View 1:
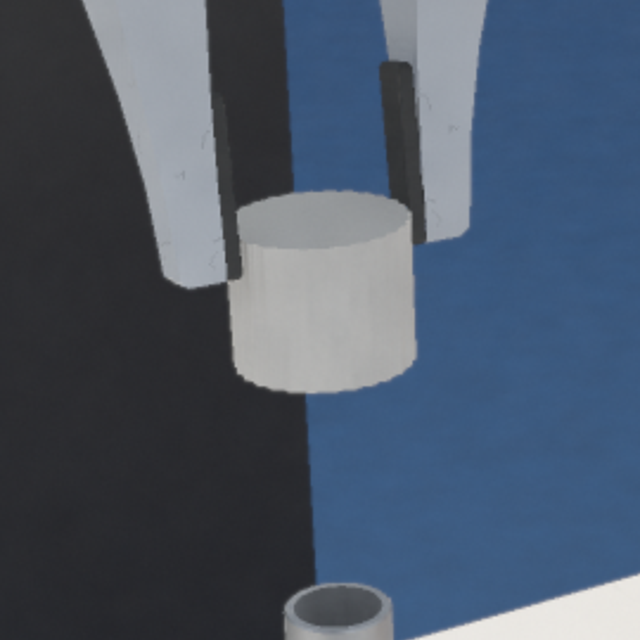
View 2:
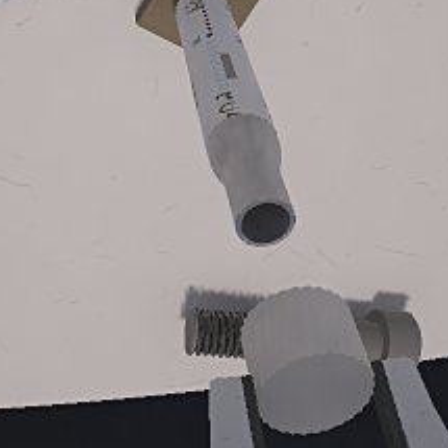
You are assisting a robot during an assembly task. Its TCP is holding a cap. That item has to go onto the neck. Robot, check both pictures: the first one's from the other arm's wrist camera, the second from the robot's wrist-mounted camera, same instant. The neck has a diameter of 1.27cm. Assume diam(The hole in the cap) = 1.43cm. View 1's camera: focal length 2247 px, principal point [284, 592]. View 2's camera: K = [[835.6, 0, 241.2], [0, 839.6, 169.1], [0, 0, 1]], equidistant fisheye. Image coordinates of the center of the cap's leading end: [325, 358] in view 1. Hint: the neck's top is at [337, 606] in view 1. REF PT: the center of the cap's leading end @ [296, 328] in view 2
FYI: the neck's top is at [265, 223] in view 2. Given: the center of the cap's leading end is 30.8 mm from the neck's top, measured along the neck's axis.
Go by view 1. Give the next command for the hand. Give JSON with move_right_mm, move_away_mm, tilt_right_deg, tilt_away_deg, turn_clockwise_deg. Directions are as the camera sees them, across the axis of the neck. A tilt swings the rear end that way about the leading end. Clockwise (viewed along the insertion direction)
{"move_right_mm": 0.0, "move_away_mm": -0.2, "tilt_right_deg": 0, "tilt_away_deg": 0, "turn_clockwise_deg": 0}
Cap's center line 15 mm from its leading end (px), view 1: [317, 227]
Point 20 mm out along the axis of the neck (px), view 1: [329, 449]
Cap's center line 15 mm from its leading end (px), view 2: [315, 391]
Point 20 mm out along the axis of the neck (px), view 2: [285, 287]
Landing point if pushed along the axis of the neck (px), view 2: [265, 224]
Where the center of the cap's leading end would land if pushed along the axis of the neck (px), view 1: [338, 605]
